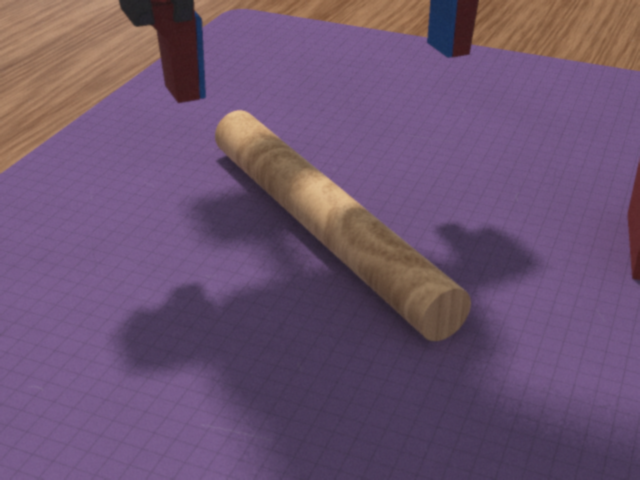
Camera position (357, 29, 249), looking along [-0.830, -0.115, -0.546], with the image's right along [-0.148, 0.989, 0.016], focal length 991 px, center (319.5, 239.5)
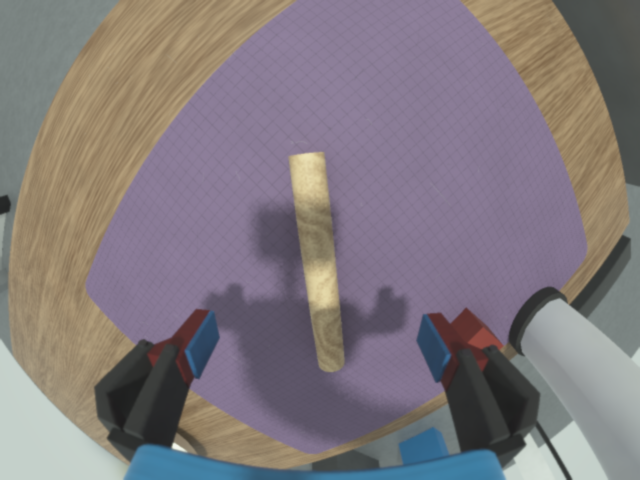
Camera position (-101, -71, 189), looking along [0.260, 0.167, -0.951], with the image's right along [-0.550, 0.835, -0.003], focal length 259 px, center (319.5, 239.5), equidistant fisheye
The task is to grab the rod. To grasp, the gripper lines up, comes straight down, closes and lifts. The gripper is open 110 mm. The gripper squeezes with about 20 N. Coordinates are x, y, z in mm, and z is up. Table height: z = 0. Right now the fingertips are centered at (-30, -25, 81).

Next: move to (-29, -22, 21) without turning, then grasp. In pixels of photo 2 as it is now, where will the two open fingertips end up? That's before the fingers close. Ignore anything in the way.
(248, 280) and (395, 282)

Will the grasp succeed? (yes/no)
no

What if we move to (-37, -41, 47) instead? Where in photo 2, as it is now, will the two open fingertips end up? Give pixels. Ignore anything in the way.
(218, 274) and (391, 277)

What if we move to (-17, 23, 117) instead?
(274, 424) and (474, 407)

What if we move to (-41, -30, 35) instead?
(239, 270) and (402, 273)

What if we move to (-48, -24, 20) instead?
(257, 259) and (408, 261)
